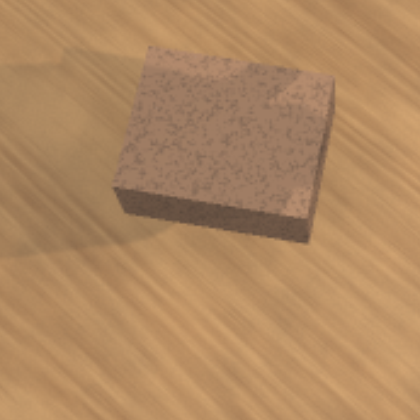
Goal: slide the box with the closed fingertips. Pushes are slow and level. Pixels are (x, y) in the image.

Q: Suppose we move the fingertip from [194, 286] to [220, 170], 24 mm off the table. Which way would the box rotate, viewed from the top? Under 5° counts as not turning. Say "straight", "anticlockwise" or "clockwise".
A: straight
